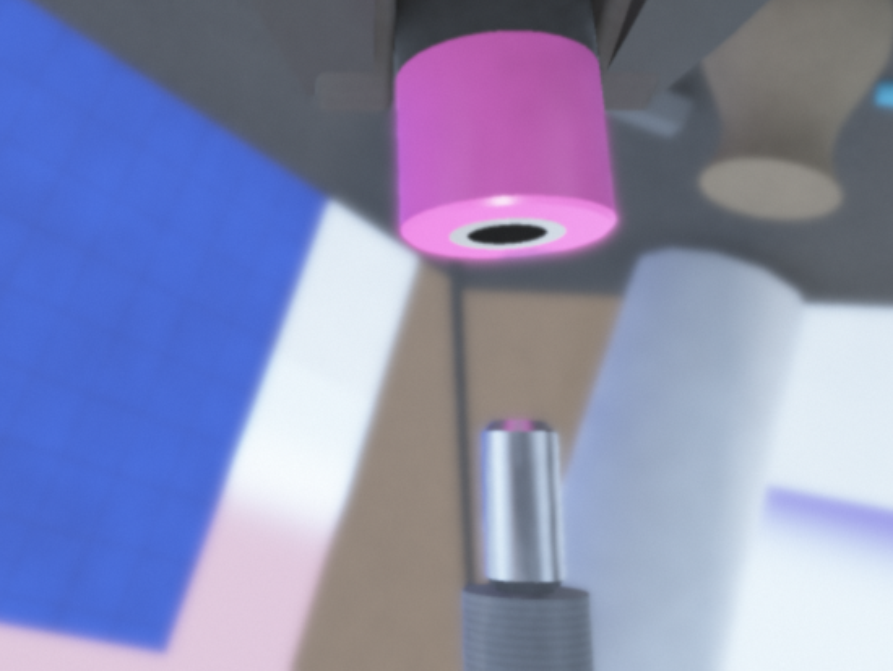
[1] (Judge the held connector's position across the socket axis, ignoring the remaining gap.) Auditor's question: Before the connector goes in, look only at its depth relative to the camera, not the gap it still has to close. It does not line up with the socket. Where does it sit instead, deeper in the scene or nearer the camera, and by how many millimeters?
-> Deeper in the scene, 5.1 mm
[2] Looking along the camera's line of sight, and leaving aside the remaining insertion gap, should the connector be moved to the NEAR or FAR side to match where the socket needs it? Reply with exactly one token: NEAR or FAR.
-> NEAR
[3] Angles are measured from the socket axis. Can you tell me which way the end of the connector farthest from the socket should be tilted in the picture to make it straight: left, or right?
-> Right
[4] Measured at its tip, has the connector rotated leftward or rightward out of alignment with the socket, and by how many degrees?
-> Rightward, 1.8°
